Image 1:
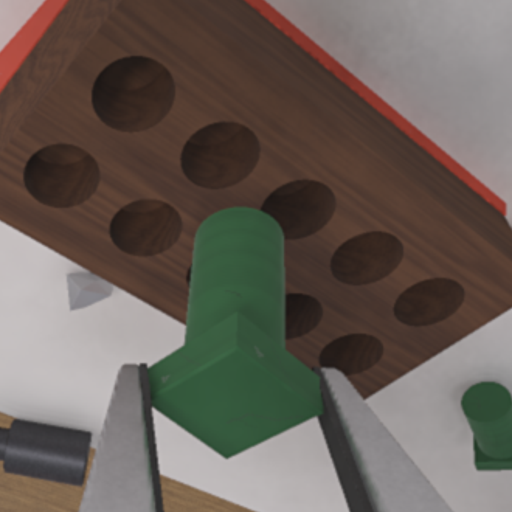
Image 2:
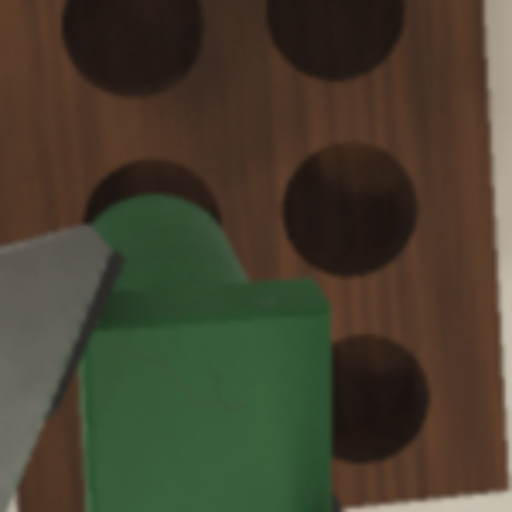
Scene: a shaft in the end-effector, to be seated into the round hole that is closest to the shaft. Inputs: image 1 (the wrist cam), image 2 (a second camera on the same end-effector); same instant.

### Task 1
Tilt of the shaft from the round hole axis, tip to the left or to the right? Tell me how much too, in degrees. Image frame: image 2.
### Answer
6.0° left

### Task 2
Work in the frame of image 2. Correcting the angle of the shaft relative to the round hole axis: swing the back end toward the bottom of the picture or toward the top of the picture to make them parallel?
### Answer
up

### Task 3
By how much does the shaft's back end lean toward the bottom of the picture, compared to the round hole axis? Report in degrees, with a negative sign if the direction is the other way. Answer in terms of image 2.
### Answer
7.5
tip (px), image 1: [238, 242]
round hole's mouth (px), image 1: [220, 156]
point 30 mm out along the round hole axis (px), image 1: [240, 250]
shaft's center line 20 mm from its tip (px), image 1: [235, 317]
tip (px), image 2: [153, 272]
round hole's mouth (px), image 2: [152, 227]
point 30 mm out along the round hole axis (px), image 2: [153, 275]
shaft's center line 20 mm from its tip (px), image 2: [178, 341]
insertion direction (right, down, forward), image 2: [-0.12, -0.19, 0.98]
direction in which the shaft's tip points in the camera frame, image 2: [-0.22, -0.31, 0.92]
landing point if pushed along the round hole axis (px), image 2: [152, 228]
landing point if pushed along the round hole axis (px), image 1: [220, 156]
